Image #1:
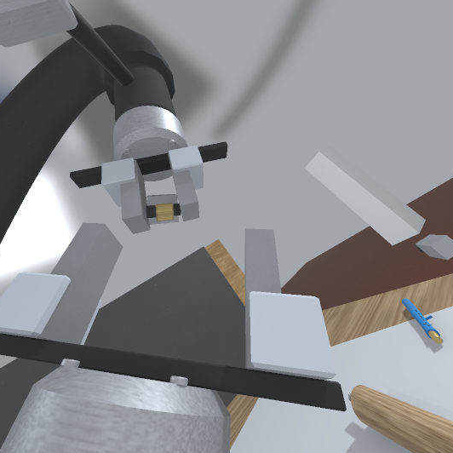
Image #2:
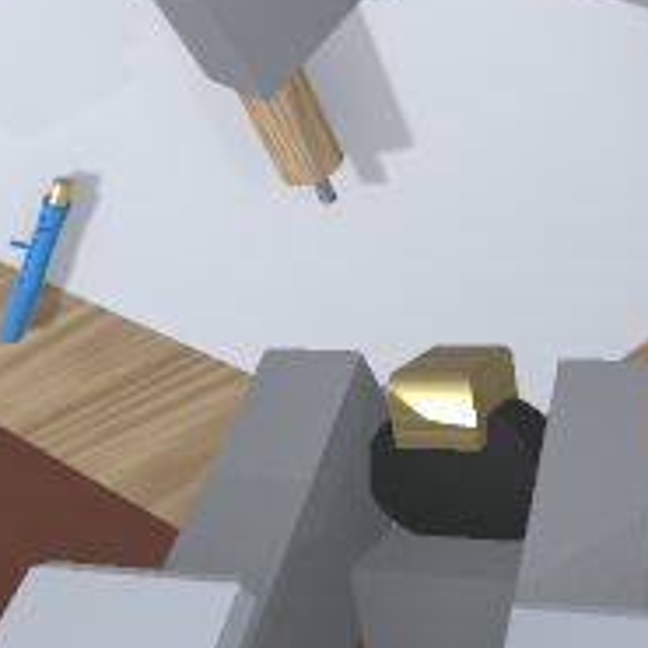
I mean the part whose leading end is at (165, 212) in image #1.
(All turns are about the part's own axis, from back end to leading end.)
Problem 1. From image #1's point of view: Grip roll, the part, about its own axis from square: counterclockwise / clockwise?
clockwise
